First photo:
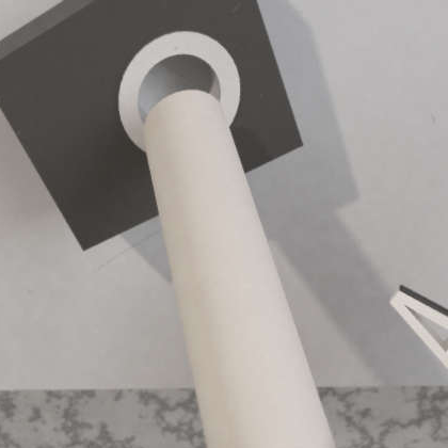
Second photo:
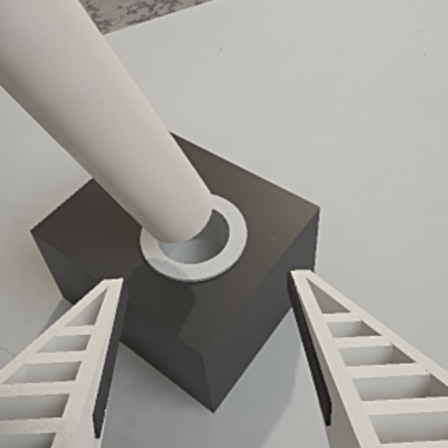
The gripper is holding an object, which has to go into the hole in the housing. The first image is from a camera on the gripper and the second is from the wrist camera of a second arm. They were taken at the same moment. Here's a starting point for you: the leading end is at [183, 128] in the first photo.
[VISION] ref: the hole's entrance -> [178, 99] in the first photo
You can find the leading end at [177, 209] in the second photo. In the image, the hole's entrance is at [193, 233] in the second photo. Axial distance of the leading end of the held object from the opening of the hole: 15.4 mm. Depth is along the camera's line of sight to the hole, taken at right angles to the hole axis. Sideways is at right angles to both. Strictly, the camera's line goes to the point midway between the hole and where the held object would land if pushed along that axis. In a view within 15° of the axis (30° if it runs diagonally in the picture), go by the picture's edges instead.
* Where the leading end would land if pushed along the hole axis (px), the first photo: [178, 112]
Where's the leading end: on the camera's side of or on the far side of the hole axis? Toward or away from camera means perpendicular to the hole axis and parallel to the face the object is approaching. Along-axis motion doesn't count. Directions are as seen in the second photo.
Camera's side
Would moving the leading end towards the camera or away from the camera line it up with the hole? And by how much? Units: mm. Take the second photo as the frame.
Away, 1 mm
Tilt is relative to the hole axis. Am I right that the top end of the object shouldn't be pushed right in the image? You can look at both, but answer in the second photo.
No
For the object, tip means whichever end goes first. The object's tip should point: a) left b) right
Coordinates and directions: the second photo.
a
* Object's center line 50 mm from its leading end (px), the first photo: [216, 250]
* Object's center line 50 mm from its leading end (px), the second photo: [106, 123]
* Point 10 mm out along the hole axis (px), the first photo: [182, 108]
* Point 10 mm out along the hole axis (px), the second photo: [190, 215]
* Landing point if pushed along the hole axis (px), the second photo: [183, 237]
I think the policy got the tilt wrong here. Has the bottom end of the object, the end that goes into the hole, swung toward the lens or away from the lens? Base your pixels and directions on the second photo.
away
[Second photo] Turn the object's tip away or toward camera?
toward
